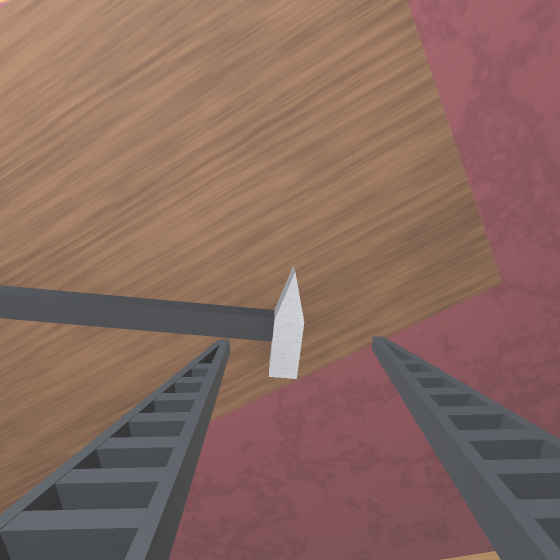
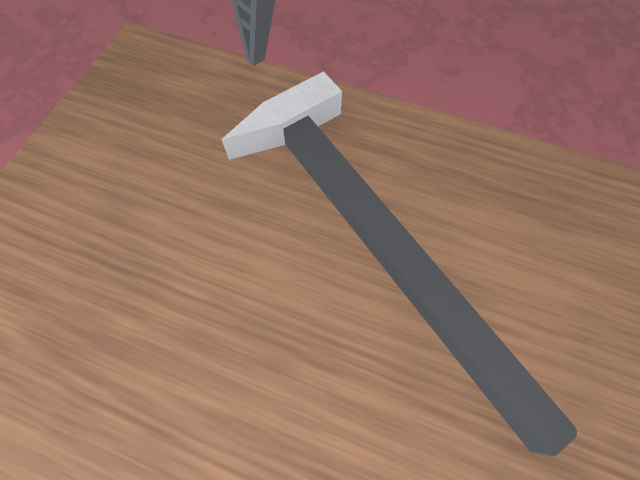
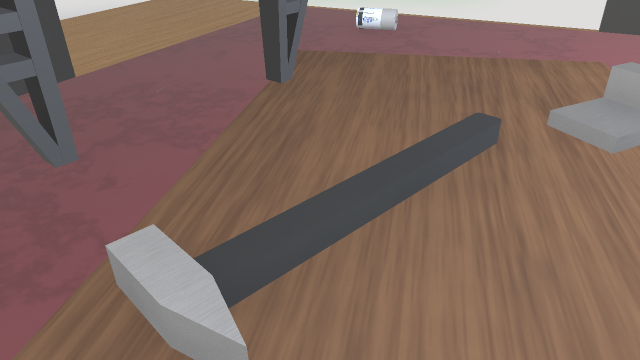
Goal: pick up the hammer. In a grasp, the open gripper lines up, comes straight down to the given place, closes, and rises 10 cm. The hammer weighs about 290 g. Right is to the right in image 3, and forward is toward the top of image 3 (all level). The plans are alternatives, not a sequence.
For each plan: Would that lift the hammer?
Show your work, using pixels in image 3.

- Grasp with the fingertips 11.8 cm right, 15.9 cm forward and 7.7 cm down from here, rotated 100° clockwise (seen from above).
Open fingertips: (418, 115) and (502, 144)
Their height above the table: 2.0 cm
Way in: clear.
Between the pads: nothing. They close 0.4 cm short of it.
Answer: No

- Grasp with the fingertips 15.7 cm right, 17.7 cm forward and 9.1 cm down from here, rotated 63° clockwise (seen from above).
Open fingertips: (458, 132) and (555, 140)
Their height above the table: 0.6 cm
Way in: a finger hits the hammer at (460, 120).
Answer: No

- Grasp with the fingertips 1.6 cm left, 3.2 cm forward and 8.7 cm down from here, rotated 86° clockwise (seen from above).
Open fingertips: (153, 254) and (258, 315)
Their height above the table: 1.1 cm
Way in: a finger hits the hammer at (136, 234).
Answer: No
